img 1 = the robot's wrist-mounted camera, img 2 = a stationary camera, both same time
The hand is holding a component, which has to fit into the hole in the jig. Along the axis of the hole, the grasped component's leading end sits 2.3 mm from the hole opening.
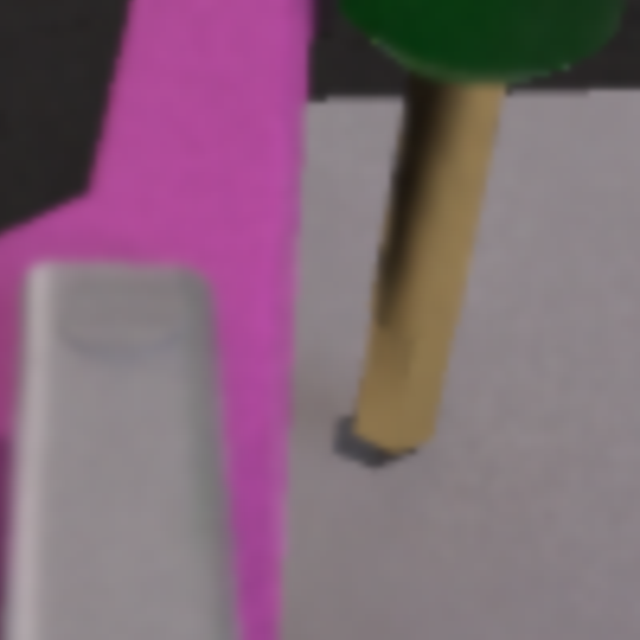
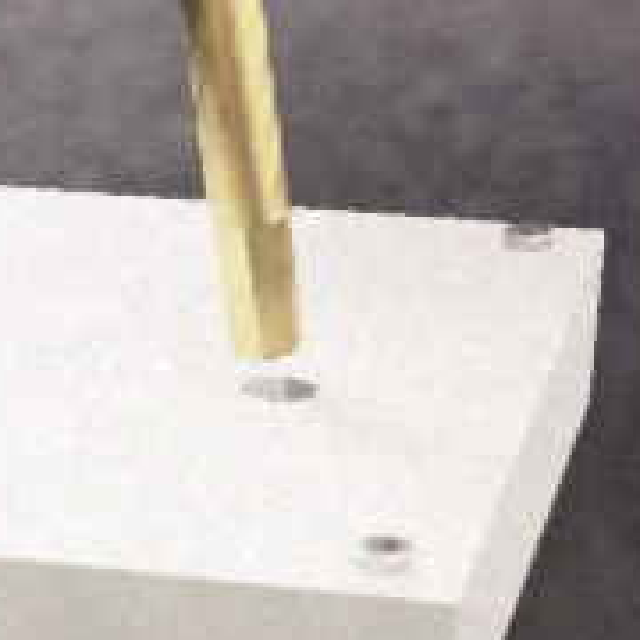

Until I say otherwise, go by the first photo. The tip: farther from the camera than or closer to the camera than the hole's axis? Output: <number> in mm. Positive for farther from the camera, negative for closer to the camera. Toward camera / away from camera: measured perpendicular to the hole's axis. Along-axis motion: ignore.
-2

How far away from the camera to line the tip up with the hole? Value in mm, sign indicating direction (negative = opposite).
+2

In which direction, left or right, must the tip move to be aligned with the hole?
left

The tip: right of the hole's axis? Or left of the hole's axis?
right

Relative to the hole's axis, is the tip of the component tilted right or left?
left

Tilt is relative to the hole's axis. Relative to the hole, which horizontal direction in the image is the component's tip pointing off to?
Left
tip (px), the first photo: [393, 426]
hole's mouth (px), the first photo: [376, 435]
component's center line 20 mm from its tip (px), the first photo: [438, 184]
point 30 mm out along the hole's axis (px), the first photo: [346, 61]
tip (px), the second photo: [268, 351]
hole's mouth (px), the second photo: [279, 389]
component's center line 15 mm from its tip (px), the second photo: [241, 149]
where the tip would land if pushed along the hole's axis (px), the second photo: [267, 381]
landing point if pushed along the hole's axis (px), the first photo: [394, 452]
